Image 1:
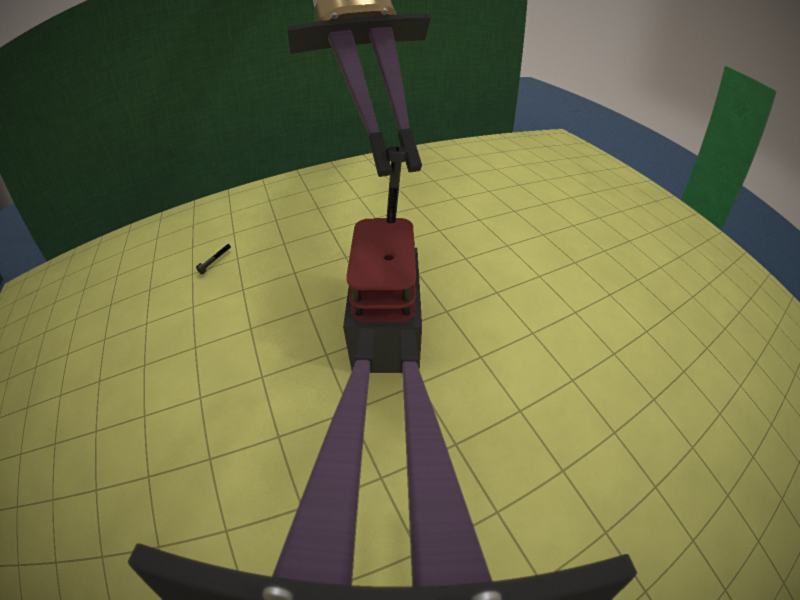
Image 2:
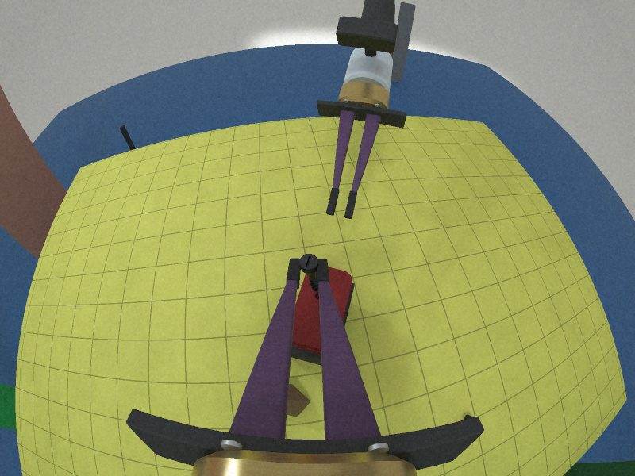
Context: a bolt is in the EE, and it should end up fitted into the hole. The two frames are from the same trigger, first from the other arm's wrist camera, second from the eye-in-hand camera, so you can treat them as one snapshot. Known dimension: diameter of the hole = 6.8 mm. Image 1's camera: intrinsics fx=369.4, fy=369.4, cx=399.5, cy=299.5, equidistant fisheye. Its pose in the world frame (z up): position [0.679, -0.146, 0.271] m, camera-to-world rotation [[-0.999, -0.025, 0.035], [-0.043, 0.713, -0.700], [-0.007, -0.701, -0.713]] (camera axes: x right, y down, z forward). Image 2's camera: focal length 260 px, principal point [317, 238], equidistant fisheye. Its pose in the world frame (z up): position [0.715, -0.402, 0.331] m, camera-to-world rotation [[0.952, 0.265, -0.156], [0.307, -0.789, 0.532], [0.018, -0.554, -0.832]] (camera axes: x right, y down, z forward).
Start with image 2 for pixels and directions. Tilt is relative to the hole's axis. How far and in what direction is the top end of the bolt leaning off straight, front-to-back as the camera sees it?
2.5° toward the camera

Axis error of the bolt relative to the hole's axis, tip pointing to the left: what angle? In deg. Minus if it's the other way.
-6.3

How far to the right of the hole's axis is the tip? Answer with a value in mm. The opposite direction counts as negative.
-2.7

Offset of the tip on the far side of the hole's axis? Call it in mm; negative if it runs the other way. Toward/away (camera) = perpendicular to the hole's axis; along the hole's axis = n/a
-3.2

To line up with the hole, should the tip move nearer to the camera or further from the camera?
further
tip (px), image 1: [390, 221]
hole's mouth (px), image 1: [388, 255]
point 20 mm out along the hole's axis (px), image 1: [387, 229]
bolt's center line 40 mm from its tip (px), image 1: [396, 158]
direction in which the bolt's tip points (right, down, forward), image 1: [-0.09, 0.74, 0.66]
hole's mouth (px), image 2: [319, 295]
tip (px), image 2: [315, 288]
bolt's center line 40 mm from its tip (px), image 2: [309, 265]
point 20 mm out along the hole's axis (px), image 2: [319, 285]
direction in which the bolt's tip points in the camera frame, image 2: [0.09, 0.52, 0.85]
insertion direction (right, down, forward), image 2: [-0.02, 0.55, 0.83]
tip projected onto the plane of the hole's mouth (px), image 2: [315, 298]
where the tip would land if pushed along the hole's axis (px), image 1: [391, 251]

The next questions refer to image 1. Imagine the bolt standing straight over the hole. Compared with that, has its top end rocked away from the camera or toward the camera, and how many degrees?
Away from the camera, 3.6 degrees.

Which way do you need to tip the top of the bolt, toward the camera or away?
toward
